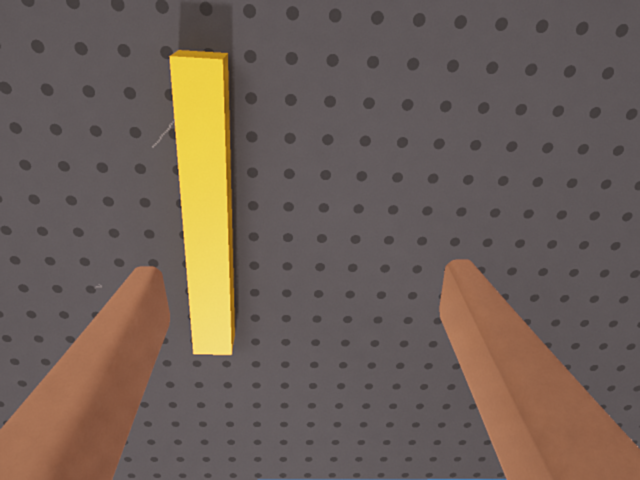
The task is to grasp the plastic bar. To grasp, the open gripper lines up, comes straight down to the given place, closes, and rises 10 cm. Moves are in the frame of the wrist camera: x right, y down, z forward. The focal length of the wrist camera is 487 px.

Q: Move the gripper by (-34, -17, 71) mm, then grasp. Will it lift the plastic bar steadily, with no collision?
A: Yes.

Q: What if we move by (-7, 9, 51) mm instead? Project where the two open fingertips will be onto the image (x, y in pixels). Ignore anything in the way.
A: (193, 303) and (384, 298)

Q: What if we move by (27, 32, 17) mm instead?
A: (287, 406) and (525, 398)
